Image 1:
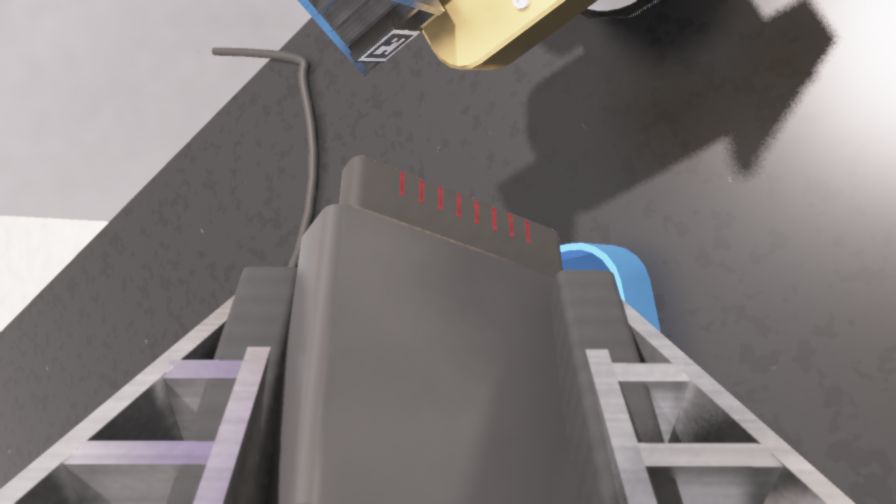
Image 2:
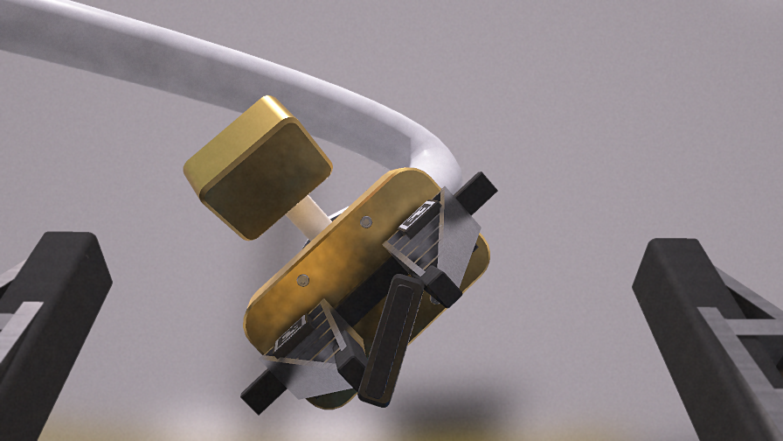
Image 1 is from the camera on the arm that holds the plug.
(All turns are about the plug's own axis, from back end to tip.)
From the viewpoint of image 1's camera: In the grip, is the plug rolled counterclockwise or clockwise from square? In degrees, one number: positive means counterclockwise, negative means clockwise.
-30
